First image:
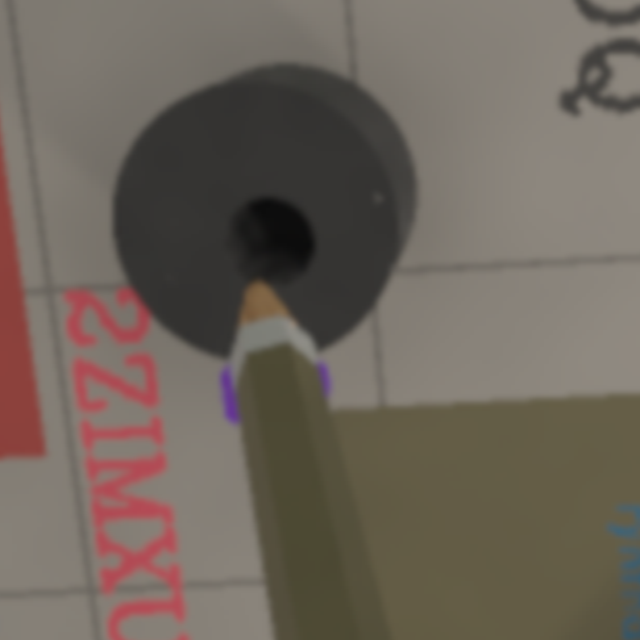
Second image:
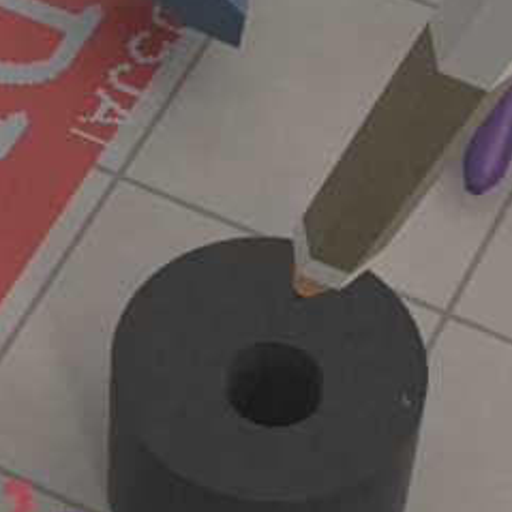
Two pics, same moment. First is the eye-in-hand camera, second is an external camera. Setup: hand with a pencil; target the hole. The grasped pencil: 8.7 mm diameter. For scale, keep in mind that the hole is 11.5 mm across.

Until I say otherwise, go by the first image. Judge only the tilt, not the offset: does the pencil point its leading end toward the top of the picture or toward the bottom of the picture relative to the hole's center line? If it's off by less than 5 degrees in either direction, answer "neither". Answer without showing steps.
up
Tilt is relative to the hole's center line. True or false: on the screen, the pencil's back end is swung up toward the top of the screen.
False
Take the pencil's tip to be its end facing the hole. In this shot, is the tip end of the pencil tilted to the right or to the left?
It's tilted to the left.
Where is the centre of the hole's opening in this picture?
(269,242)
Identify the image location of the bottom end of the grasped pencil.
(254,276)
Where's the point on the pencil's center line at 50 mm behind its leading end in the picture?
(309,532)
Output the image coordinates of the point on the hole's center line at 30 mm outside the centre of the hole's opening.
(217,298)
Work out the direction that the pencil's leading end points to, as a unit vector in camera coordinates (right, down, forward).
[-0.27, -0.44, 0.86]
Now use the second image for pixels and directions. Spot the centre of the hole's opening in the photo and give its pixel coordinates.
(273,384)
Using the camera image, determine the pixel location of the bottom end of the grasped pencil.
(298,295)
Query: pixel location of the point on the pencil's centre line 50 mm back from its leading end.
(402,148)
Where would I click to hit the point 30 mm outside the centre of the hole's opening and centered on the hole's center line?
(290,225)
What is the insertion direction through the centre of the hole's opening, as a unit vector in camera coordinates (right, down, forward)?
[0.01, 0.61, 0.79]
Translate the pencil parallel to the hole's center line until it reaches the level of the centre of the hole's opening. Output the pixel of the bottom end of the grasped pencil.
(287,391)
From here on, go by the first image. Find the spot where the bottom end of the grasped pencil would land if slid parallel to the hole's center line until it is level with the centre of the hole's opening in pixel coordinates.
(284,243)
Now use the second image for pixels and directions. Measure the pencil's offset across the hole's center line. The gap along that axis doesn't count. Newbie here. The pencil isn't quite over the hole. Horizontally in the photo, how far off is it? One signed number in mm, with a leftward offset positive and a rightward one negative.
-2 mm
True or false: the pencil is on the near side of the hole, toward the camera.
True
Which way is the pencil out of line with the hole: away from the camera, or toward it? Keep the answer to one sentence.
It is out of line toward the camera.
